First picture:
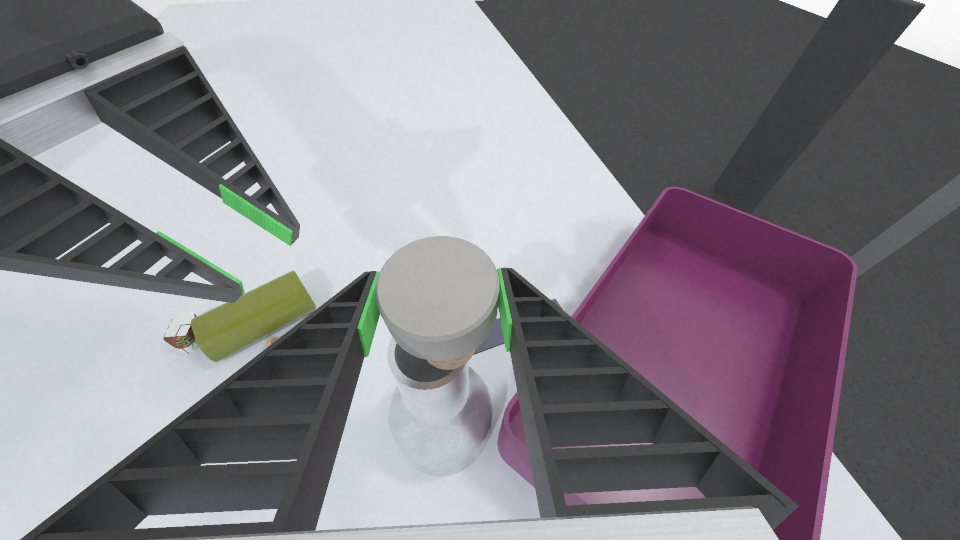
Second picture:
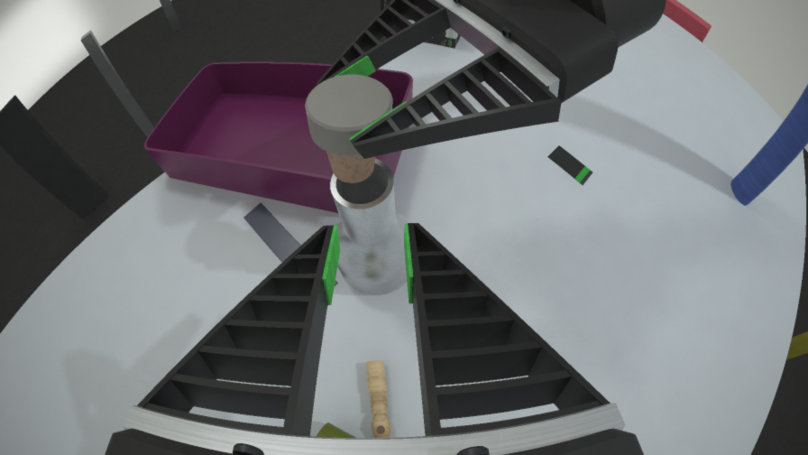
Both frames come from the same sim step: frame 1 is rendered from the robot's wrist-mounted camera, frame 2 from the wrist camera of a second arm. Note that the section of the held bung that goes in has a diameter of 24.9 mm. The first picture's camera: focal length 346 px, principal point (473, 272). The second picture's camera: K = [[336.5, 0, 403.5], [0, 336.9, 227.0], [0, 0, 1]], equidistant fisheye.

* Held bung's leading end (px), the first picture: (448, 342)
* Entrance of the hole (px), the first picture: (428, 349)
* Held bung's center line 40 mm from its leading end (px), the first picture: (438, 288)
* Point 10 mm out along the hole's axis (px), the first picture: (425, 337)
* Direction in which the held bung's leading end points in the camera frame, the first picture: [0.02, 0.56, 0.83]
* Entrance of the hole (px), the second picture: (361, 181)
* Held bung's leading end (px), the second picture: (353, 165)
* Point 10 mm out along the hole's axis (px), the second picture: (359, 169)
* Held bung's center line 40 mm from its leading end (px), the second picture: (349, 105)
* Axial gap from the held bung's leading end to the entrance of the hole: 3.8 mm
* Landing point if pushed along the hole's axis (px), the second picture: (354, 170)
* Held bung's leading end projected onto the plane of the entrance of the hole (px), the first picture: (449, 347)

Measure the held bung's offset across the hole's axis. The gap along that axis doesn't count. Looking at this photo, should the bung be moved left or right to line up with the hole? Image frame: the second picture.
It should be moved right.

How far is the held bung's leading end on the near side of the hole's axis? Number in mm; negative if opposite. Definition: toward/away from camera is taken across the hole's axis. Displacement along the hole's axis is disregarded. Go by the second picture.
-7.8

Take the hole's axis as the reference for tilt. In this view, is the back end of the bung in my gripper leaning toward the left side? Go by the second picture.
No

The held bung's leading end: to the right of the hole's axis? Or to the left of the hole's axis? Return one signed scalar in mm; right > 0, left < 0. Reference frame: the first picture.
8.2

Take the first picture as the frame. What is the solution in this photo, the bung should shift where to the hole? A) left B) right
A
